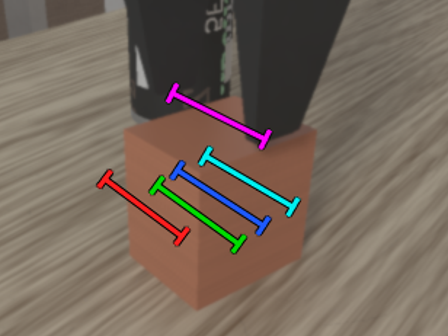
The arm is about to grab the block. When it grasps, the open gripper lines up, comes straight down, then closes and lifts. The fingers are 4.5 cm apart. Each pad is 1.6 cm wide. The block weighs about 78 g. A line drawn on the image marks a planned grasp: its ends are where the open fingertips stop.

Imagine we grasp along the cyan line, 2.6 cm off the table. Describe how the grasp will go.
It's held firmly, and lifts cleanly.
